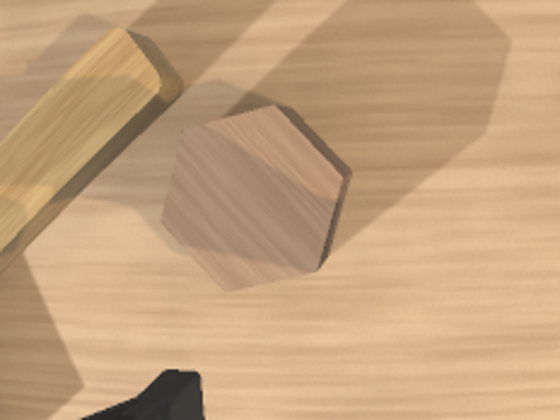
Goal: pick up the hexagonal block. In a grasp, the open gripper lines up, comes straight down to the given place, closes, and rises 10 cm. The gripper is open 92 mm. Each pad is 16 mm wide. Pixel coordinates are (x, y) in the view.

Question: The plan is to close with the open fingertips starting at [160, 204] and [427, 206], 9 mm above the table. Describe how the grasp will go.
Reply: It's held firmly, and lifts cleanly.
